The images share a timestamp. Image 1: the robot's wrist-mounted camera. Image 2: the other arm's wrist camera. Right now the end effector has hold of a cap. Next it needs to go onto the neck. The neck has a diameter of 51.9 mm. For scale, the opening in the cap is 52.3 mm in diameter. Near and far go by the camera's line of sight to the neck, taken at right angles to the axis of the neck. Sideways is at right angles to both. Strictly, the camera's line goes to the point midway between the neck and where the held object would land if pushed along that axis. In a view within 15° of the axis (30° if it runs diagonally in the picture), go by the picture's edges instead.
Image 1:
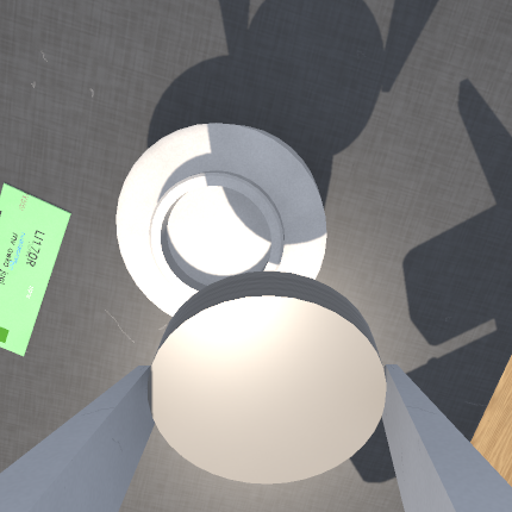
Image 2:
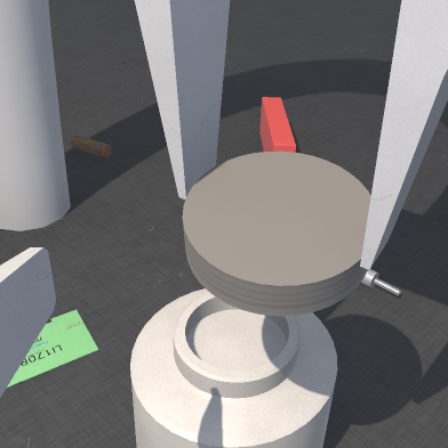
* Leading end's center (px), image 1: x=269, y=368
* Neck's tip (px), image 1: x=216, y=242
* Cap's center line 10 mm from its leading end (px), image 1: x=268, y=392
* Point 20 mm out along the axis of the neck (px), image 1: x=206, y=254
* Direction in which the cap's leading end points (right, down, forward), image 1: [-0.04, -0.48, 0.88]
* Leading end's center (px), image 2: x=279, y=240
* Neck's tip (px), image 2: x=237, y=328
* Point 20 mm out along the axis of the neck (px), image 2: x=239, y=292
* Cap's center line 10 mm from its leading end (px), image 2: x=280, y=216
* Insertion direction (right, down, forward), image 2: [-0.10, 0.86, 0.50]
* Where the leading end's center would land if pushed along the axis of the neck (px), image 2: x=265, y=387
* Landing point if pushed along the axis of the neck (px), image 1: x=279, y=290

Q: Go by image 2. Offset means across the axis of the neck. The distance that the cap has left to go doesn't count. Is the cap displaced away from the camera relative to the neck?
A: No

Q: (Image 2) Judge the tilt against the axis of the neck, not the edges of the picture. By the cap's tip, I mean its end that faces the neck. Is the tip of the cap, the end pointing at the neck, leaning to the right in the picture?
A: Yes

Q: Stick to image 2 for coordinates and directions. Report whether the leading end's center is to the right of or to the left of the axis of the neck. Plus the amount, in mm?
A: Right, 12.3 mm

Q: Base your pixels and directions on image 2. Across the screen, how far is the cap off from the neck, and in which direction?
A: 12.3 mm to the right

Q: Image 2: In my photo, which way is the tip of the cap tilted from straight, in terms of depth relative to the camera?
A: Away from the camera

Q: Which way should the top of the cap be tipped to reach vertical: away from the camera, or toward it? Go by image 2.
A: away
